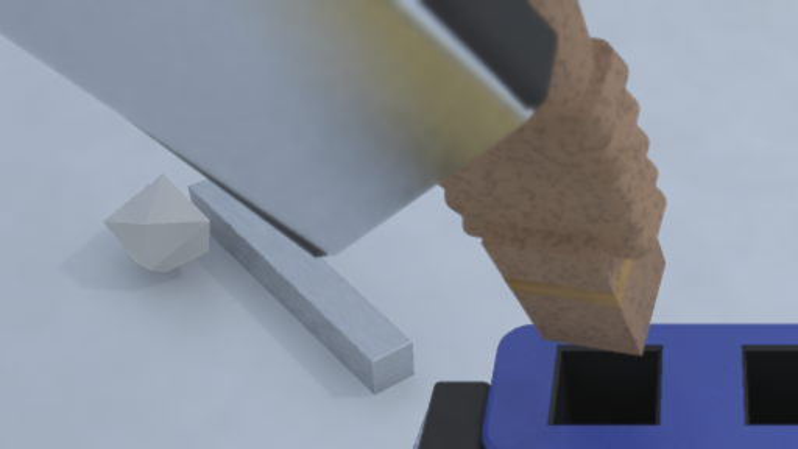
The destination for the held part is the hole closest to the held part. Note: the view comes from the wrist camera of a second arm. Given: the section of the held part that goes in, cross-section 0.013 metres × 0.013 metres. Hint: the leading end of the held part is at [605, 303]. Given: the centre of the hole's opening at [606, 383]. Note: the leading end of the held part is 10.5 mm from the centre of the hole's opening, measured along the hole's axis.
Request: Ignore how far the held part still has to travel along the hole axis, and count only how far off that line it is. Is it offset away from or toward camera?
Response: Away

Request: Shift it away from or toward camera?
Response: Toward

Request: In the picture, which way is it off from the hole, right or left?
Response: right

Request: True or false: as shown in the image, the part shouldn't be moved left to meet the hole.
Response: False

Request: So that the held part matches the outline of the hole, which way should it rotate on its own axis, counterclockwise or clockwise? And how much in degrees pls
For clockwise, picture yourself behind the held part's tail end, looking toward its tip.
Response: 14 deg counterclockwise

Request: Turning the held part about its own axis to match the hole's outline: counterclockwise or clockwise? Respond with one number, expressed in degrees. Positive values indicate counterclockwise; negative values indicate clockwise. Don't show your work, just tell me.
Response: +14

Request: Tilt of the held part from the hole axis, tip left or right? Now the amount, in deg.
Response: 10 deg right

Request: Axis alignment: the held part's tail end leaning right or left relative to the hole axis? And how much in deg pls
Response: 10 deg left

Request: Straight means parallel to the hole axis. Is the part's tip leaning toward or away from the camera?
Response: It's leaning away from the camera.

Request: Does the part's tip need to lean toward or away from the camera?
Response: It needs to lean toward the camera.

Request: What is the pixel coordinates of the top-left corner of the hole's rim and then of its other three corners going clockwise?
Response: [561, 347], [658, 347], [655, 421], [552, 421]

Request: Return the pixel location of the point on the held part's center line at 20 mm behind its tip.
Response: [567, 221]

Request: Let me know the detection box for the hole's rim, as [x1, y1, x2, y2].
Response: [552, 347, 658, 421]

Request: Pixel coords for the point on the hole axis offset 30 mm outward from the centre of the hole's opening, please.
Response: [588, 199]

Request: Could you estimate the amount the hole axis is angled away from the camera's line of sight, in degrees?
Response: 43

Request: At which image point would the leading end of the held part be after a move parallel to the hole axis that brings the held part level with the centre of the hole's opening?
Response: [611, 360]

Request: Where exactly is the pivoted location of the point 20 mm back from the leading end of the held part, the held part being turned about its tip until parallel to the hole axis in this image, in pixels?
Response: [593, 172]
